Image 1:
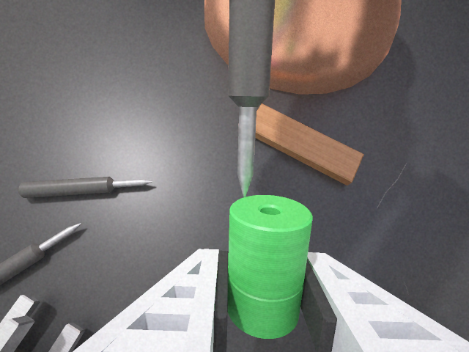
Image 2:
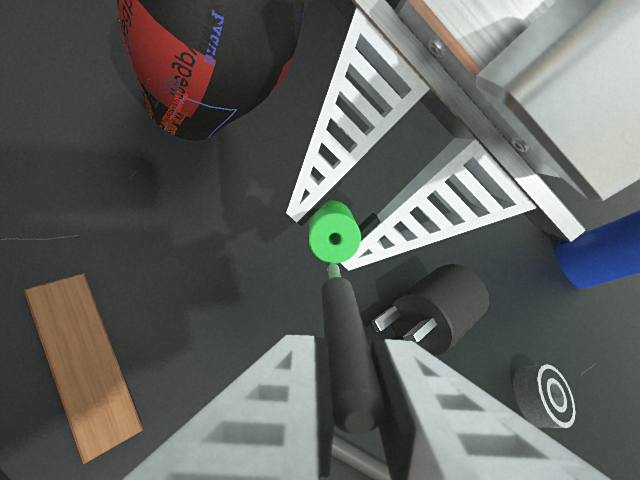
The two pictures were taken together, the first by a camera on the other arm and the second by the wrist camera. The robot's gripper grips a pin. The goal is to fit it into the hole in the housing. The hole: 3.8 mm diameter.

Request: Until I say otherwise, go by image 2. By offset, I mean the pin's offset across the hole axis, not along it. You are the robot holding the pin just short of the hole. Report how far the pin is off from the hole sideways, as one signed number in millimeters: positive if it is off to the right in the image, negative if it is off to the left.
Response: -2.0 mm
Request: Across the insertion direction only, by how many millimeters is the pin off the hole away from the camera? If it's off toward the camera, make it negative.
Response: +7.2 mm
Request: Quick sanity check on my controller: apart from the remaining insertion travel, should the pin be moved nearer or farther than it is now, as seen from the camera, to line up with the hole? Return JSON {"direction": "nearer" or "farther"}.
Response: {"direction": "nearer"}
